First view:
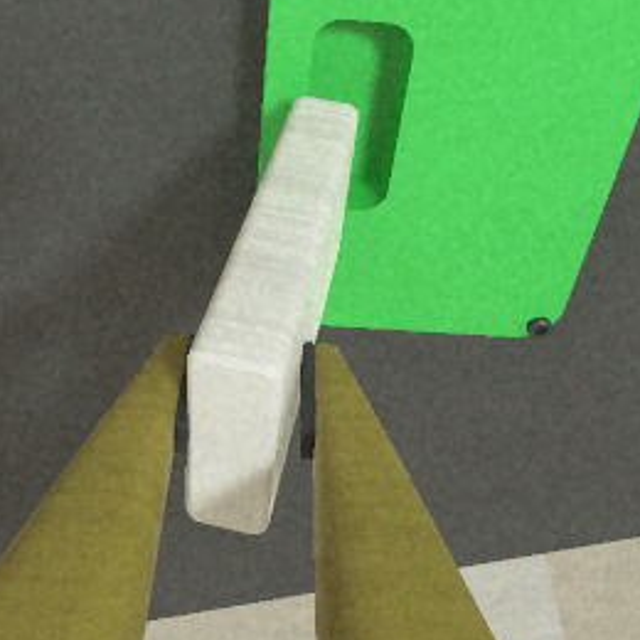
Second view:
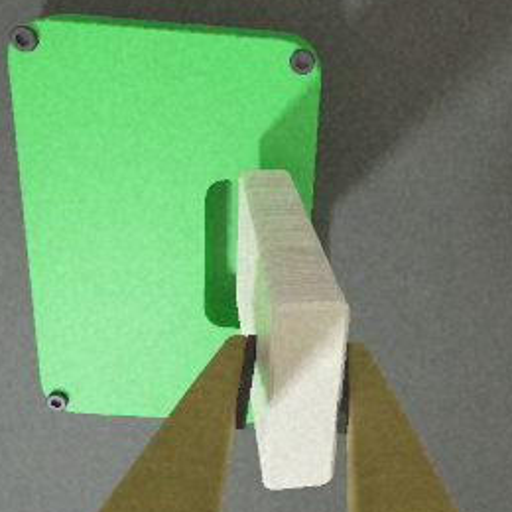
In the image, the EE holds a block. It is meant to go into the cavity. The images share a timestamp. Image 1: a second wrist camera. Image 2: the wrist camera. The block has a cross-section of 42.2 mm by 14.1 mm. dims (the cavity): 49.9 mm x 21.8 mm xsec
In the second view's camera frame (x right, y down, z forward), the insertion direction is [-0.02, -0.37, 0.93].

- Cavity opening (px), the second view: [240, 258]
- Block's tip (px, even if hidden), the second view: [262, 237]
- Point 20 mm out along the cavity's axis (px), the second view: [231, 289]
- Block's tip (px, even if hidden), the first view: [318, 178]
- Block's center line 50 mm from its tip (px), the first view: [266, 337]
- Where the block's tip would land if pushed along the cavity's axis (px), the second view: [264, 227]
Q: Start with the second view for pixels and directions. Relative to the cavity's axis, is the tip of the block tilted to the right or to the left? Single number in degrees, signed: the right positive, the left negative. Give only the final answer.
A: -11
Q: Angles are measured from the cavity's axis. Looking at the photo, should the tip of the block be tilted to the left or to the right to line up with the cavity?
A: To the right.
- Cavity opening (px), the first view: [352, 122]
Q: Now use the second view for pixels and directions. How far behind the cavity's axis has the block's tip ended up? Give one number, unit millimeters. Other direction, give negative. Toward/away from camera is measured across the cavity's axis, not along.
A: -11.8
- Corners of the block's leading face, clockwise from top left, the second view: [243, 171], [286, 171], [279, 298], [239, 299]
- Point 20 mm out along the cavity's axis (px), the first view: [356, 174]
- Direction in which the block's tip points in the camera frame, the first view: [0.19, -0.57, 0.80]
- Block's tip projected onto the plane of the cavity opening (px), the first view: [317, 159]
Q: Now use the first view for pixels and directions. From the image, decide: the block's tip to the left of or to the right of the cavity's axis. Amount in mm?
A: Left, 8.4 mm
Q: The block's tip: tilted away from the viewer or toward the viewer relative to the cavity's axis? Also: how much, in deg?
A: Away, 2 degrees
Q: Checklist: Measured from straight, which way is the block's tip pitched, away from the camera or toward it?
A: The tip is pitched 2° away from the camera.
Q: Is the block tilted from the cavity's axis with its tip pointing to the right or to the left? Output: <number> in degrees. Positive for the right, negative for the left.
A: 11
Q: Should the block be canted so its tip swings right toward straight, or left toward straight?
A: Left
